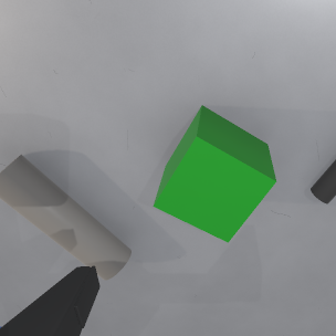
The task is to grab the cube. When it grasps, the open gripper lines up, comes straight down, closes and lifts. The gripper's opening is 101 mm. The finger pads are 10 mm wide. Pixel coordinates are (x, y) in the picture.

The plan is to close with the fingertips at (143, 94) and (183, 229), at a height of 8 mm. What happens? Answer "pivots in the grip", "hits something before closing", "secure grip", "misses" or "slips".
slips
